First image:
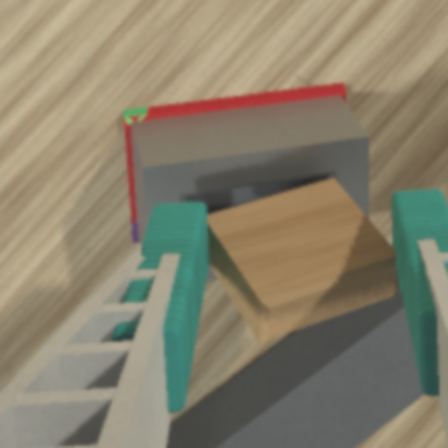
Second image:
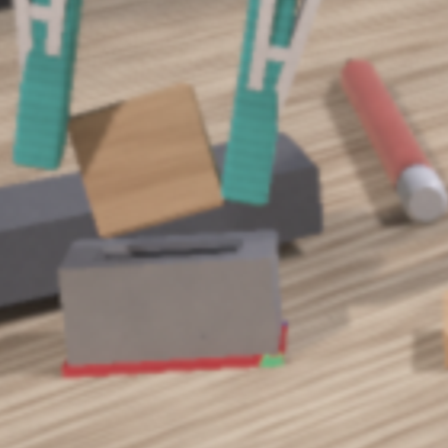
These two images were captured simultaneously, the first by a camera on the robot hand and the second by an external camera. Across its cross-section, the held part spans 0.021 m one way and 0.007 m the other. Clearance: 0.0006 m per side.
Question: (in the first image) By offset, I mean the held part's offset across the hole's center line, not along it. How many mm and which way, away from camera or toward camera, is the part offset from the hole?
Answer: 3 mm toward the camera.
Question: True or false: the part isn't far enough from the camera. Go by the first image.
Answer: True
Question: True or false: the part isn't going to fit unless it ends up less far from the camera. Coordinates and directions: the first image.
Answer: False
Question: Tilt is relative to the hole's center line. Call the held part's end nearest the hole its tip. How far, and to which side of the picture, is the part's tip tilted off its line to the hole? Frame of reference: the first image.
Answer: 9° to the left
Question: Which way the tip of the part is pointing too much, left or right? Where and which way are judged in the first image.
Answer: It points too much to the left.
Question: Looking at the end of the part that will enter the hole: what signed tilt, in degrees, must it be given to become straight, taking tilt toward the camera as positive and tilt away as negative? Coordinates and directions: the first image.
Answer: -13°
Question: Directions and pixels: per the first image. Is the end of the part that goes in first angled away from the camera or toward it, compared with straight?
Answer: toward
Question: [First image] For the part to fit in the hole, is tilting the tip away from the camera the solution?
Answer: Yes
